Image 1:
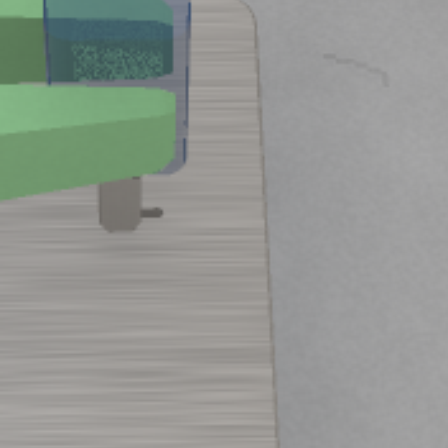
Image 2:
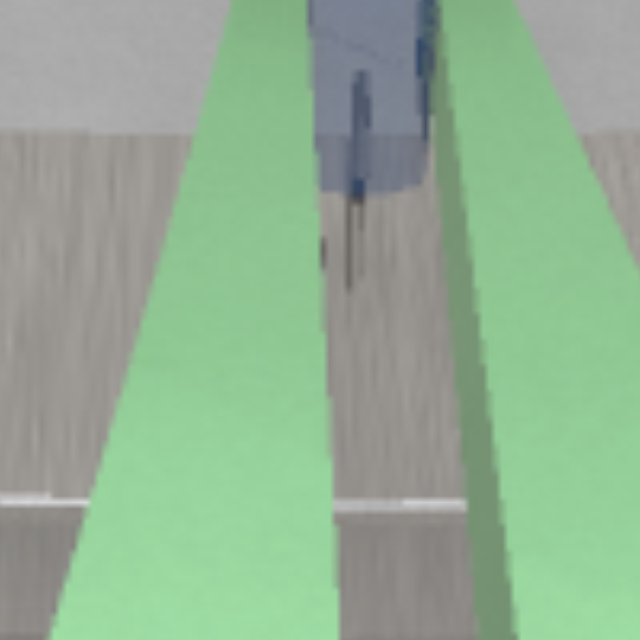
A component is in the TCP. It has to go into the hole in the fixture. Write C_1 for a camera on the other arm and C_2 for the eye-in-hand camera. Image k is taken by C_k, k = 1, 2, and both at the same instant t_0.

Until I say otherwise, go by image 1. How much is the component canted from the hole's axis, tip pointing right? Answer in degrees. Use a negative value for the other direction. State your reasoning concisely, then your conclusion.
Tip at [120, 229]
30 mm back along its center line: [117, 53]
If it were straight, that would be at [115, 56]
The difference has a component of 2.2 px right
At about 10.33 px/mm, that's 2.2 / 10.33 = 0.2 mm
Its tail end leans asin(0.2 / 30) = 0° that way
Answer: 0

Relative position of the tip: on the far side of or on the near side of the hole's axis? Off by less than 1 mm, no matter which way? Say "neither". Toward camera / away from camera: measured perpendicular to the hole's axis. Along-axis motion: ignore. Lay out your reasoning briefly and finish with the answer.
Image 1: tip at [120, 229], hole at [141, 213]
Image 2: tip at [351, 280], hole at [318, 259]
Let g be the gap along the axis, d the offset away from image 1's camera, and s the offset to the right in image 1
s ≈ -2.3 mm
In image 1 it looks -1.8 mm out along the axis: 0.56 g + 0.83 d + 0.01 s = -1.8
In image 2 it looks -1.4 mm out along the axis: 0.69 g - 0.07 d + 0.72 s = -1.4
Solving: g = 0.1 mm, d = -2.2 mm
Answer: near side

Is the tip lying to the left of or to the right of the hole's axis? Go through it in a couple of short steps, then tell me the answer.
Tip at [120, 229], hole at [141, 213]
Gap along the axis ≈ 0.2 mm
Pushed straight in, it lands at [120, 230]
Its miss has a component of 21.1 px left
Scale that way ≈ 9.25 px/mm
Offset = 21.1 / 9.25 = 2.3 mm
Answer: left

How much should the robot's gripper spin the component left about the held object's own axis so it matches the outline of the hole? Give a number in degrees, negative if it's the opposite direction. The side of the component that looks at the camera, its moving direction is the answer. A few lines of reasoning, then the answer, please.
Across its tip, its midline runs from [107, 230] to [133, 229]
Matched to the hole, that would run from [107, 230] to [133, 229]
So it's rolled about 0°
Answer: 0

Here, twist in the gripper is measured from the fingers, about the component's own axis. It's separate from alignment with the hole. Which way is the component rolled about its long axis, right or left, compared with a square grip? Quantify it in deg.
0 degrees

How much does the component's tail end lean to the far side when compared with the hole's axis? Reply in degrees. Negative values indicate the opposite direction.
1
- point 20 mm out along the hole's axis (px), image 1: [139, 101]
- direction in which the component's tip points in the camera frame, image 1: [-0.04, 0.61, 0.79]
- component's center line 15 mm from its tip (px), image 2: [360, 130]
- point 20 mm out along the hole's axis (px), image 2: [332, 58]
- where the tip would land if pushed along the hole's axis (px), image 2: [350, 281]

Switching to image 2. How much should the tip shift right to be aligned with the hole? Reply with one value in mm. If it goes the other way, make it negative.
-2.5

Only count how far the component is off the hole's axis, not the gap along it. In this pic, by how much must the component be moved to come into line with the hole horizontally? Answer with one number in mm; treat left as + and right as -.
+2.5 mm
